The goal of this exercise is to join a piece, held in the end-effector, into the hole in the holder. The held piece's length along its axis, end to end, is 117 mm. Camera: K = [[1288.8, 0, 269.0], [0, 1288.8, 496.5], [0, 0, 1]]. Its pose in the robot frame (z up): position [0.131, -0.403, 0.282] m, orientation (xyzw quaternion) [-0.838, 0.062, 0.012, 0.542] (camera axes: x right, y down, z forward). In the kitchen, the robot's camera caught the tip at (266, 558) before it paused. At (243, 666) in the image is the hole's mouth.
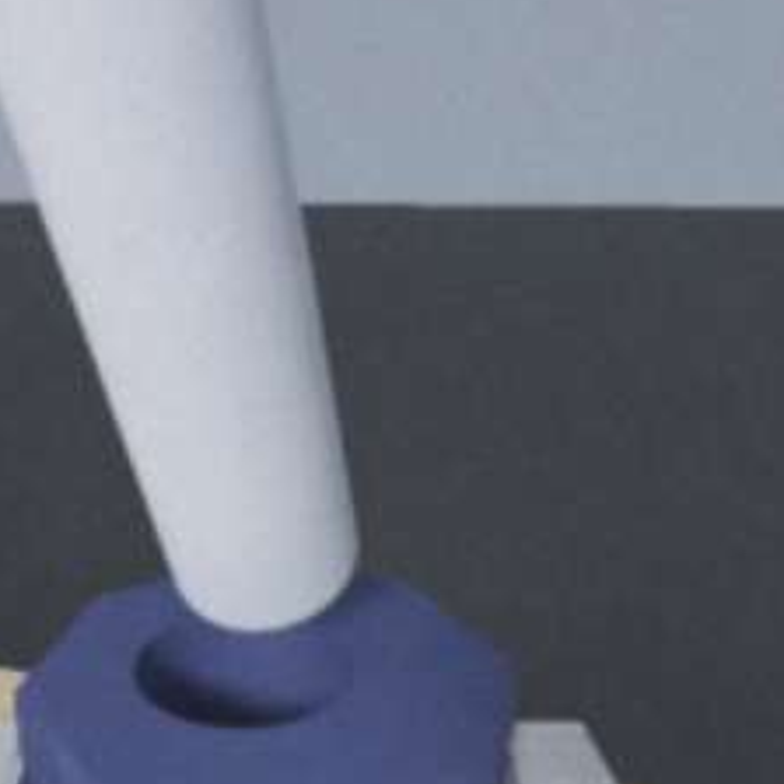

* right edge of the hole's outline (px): (353, 665)
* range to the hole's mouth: 12.3 cm
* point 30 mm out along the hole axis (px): (241, 362)
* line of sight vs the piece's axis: 38 degrees
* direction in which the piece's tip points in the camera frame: [0.16, 0.63, 0.76]
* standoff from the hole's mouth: 10.8 mm
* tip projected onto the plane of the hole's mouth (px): (266, 659)
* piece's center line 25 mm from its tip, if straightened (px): (266, 292)
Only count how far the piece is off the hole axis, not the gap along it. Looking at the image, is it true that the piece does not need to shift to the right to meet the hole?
Yes
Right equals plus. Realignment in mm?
-2.2 mm
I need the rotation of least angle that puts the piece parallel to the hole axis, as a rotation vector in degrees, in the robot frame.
[-25, 12, 2]
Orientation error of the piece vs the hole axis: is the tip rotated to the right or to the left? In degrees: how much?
9 degrees right
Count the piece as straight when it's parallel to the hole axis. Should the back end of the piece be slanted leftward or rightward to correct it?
It should be slanted rightward.
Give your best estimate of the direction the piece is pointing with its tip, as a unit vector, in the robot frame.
[0.12, 0.43, -0.90]
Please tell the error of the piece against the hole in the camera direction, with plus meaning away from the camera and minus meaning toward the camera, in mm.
+1.2 mm
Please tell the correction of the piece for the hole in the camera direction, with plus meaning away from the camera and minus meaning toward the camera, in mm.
-1.2 mm
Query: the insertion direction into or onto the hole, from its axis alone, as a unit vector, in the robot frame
[-0.09, 0.00, -1.00]
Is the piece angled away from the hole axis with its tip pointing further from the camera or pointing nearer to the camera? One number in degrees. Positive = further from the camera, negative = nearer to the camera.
26
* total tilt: 28 degrees
